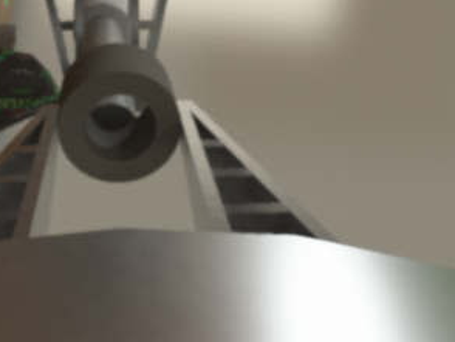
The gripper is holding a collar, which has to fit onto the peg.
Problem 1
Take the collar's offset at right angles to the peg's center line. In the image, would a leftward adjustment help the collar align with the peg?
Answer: Yes
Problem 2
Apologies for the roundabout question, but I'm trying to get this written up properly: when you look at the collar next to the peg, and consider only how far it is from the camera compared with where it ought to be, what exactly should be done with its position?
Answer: Move it farther from the camera
